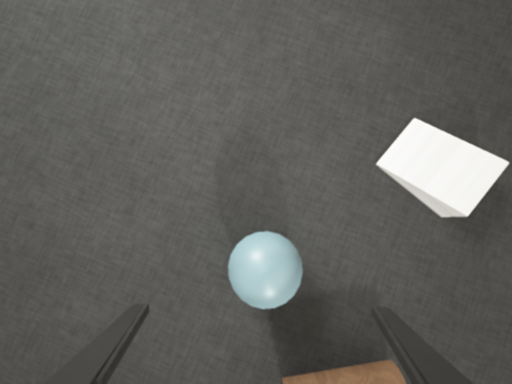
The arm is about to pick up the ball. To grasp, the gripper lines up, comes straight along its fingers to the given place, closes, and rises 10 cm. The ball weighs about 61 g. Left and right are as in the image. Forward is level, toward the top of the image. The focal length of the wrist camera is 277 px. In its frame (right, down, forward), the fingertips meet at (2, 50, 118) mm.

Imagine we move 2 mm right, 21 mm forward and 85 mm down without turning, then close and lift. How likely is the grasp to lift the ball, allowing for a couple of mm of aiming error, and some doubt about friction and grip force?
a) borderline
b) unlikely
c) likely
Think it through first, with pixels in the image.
Open fingertips: (199, 242) and (327, 243)
Their height above the table: 44 mm
Way in: clear.
The fingers overlap it by 11 mm from their tips.
They meet a corner or a slope.
That's too steep for friction to hold.
Answer: b
